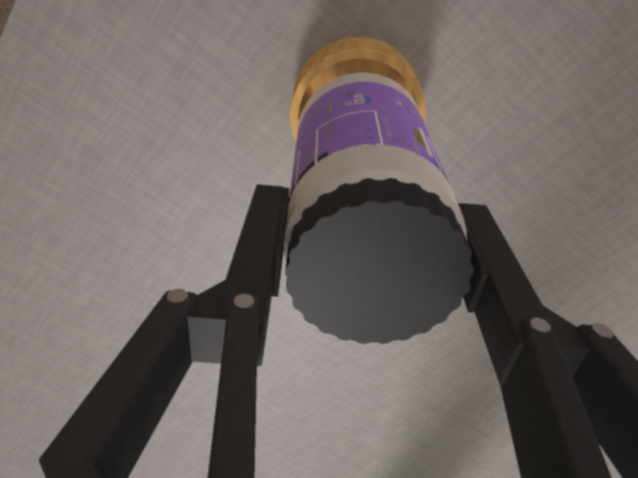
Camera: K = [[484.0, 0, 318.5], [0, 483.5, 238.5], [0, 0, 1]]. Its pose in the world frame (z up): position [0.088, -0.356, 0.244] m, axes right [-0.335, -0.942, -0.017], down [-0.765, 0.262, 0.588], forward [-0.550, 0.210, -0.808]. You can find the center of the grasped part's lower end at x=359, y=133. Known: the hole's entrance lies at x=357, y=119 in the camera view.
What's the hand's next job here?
It's lined up and straight, so slide it straight in.

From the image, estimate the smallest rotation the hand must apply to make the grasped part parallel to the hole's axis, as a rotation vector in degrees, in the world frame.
[0, 0, 0]

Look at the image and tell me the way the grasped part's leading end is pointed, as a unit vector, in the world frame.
[0.00, 0.00, -1.00]

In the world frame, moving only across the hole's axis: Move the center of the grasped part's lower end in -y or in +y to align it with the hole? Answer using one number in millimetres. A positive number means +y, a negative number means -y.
0
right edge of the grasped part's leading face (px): x=416, y=124
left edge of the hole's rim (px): x=299, y=128
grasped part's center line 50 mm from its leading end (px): x=366, y=188
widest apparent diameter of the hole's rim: 120 px
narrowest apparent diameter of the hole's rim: 112 px
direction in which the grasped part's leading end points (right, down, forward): [0.02, -0.59, 0.81]
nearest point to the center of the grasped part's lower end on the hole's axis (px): x=359, y=133
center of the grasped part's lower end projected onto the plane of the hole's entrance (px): x=357, y=119
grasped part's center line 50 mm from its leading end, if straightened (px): x=366, y=189
